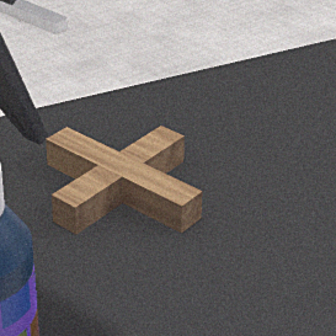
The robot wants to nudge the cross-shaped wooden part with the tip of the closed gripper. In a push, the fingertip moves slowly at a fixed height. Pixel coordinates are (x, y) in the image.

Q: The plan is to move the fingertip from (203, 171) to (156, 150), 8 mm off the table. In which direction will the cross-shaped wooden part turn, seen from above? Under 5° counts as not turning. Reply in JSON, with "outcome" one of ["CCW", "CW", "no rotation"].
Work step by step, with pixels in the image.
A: In the image, it goes mostly left.
The center of mass is at (120, 177).
The push's line passes above the center of mass.
Pushing left, above the center of mass, turns it counterclockwise.
Answer: {"outcome": "CCW"}
